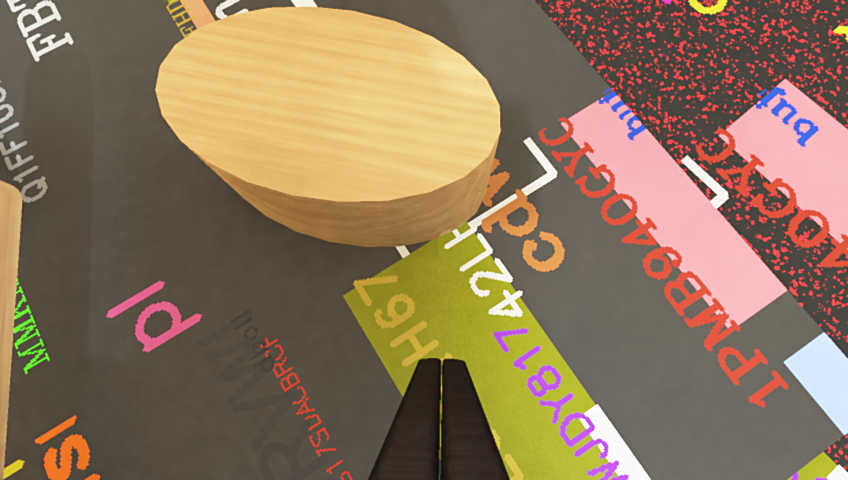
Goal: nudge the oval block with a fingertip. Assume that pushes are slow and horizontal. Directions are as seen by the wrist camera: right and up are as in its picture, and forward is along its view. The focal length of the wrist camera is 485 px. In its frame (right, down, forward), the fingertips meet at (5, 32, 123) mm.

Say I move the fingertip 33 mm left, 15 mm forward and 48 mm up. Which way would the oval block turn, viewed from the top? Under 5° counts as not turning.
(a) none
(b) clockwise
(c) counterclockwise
b
